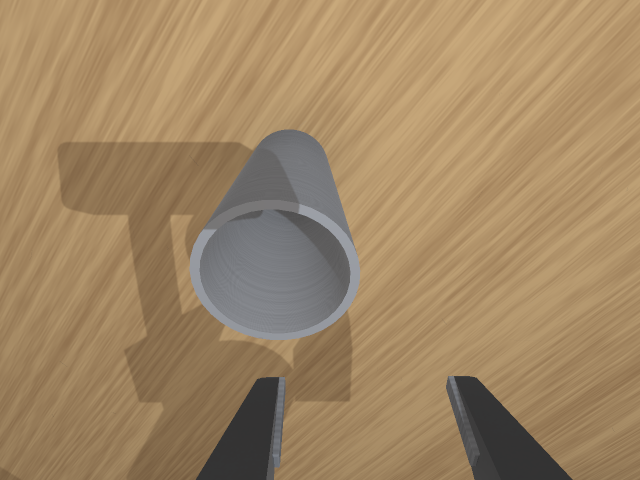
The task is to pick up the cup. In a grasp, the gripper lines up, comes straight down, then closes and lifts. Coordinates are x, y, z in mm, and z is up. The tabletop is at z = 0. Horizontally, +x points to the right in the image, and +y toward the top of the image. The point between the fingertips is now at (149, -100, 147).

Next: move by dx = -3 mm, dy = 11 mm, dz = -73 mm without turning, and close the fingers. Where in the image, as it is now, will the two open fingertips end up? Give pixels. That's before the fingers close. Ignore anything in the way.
(288, 228) and (400, 227)

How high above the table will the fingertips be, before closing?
74 mm

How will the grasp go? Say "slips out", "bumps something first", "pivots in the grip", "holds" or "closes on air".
holds

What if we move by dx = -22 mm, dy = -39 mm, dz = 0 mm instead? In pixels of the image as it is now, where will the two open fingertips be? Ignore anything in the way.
(225, 464) and (365, 463)

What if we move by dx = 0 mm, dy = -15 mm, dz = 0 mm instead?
(287, 416) and (439, 415)

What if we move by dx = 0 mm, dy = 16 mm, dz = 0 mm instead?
(283, 340) and (454, 339)
